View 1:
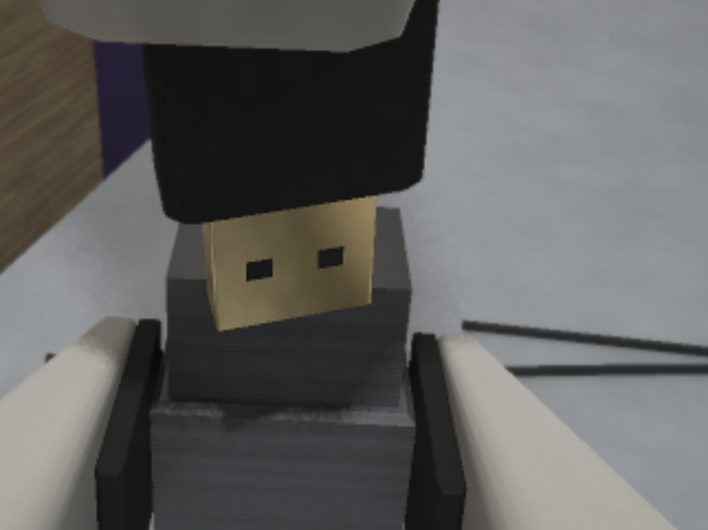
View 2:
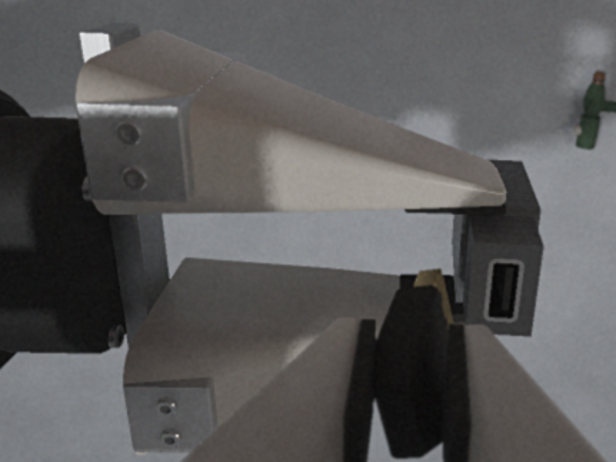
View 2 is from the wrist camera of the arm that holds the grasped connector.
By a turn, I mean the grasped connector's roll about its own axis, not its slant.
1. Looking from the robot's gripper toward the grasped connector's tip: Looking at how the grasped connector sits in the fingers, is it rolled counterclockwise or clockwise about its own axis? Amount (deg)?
Counterclockwise, 15°

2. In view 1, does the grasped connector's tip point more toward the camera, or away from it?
Away
